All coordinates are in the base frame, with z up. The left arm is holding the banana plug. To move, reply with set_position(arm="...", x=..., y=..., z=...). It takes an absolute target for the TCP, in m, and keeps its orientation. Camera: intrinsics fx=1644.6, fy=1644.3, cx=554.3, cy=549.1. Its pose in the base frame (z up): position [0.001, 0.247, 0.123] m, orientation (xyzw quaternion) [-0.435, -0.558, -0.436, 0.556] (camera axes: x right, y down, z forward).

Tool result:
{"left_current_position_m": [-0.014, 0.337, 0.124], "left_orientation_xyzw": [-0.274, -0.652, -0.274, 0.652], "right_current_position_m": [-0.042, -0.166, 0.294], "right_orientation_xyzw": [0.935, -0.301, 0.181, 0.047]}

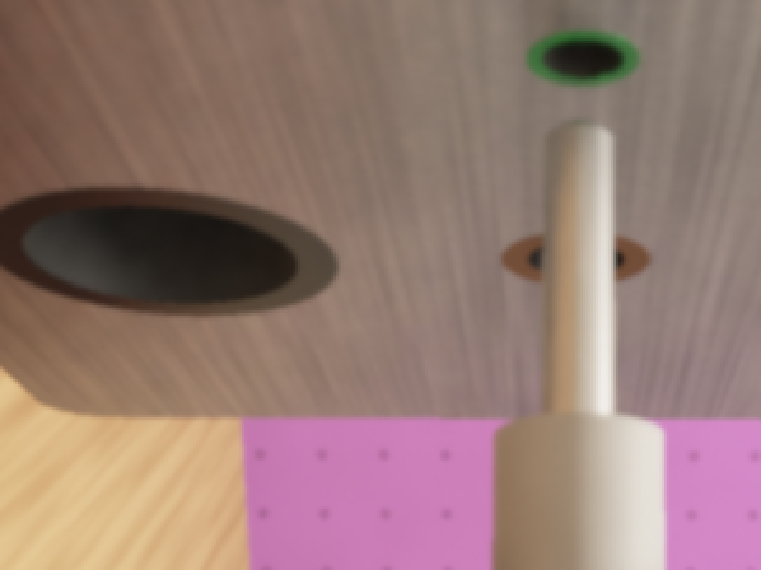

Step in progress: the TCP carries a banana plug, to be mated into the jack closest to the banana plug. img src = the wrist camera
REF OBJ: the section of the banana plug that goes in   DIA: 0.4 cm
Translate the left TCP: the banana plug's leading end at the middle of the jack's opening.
set_position(arm="left", x=-0.016, y=0.333, z=0.124)
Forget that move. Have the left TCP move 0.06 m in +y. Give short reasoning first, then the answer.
Now at [-0.014, 0.337, 0.124]
Move by [0.000, 0.060, 0.000]
x: -0.014 + 0.000 = -0.014
y: 0.337 + 0.060 = 0.397
z: 0.124 + 0.000 = 0.124
Final answer: set_position(arm="left", x=-0.014, y=0.397, z=0.124)
